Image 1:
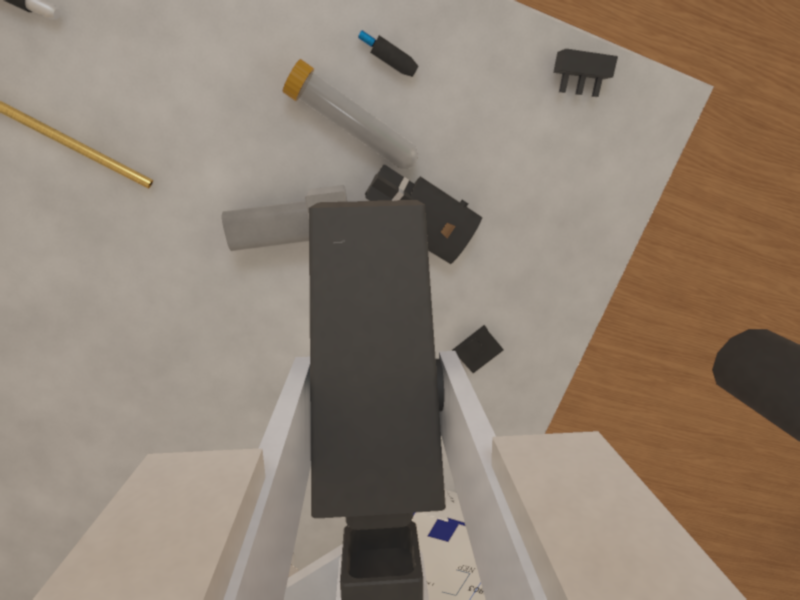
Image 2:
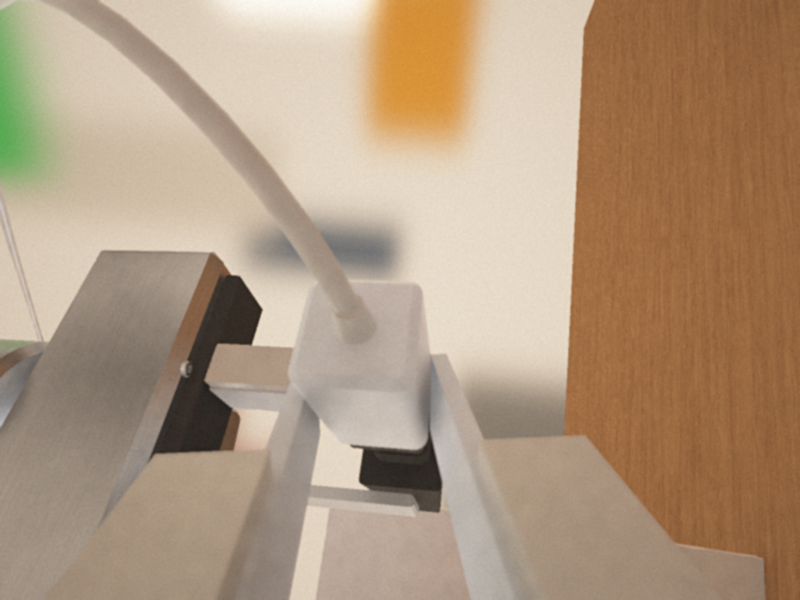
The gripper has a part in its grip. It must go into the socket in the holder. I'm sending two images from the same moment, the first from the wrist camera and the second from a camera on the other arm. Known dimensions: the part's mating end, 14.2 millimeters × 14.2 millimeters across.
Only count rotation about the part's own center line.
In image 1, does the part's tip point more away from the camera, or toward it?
away

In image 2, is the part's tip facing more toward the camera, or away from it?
toward
